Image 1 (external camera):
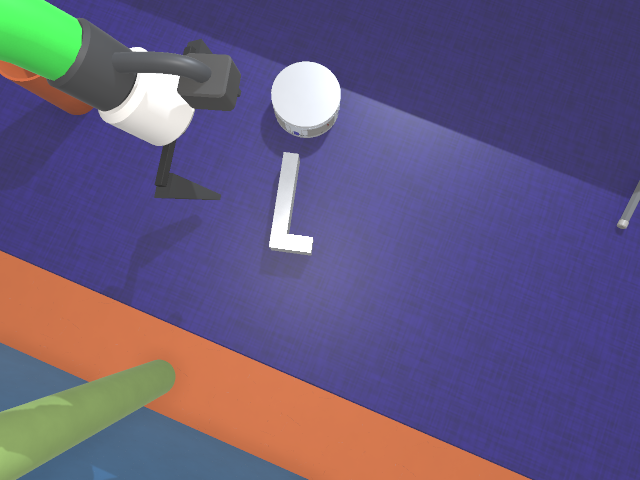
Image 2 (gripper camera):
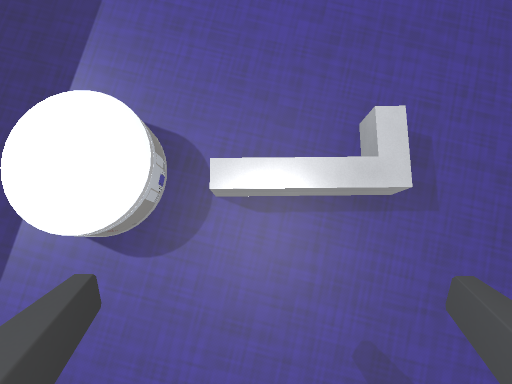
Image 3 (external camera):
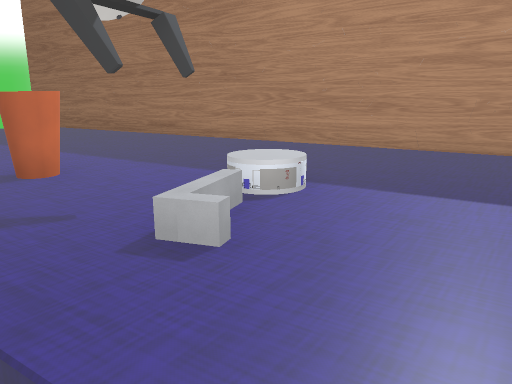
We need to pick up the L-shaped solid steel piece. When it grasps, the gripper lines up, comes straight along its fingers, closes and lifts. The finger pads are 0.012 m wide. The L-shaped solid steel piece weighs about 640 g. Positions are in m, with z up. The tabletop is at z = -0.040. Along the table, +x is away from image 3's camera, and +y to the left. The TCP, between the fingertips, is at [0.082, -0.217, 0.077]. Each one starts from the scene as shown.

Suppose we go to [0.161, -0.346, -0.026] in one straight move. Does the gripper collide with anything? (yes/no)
yes

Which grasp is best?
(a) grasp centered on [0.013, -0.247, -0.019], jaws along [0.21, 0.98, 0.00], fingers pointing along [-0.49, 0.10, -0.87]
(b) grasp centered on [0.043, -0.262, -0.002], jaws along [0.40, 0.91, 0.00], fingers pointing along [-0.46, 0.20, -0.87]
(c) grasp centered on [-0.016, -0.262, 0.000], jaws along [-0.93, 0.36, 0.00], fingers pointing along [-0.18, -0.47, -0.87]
(a)

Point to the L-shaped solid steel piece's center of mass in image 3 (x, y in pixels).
[204, 203]
